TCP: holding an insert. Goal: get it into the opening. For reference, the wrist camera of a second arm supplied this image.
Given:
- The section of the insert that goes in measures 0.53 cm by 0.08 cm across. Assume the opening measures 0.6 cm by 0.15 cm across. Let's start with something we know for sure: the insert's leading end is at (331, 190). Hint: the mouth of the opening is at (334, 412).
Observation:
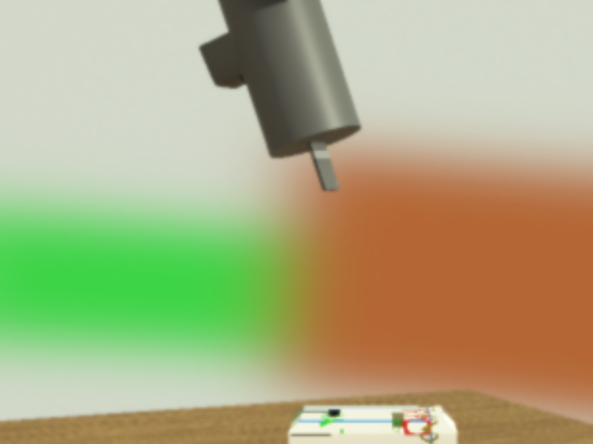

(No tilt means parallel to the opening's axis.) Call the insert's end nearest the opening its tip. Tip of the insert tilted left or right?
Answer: Right

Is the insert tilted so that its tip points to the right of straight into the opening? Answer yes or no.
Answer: yes

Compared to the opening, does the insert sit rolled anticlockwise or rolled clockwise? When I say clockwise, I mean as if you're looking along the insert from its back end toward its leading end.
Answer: clockwise

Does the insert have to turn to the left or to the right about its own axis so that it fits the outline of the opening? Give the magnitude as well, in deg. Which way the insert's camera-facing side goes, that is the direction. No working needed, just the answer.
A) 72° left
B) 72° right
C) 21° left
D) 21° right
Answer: D

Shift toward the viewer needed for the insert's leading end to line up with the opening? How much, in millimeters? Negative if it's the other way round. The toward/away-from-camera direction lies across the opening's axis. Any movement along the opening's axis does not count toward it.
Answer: -2

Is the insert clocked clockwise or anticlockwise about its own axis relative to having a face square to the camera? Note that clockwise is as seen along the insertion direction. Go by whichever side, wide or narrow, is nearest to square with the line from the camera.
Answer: clockwise
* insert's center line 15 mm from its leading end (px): (299, 92)
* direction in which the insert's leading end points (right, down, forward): [0.31, 0.94, 0.13]
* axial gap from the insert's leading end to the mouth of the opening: 35 mm
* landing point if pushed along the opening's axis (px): (333, 414)
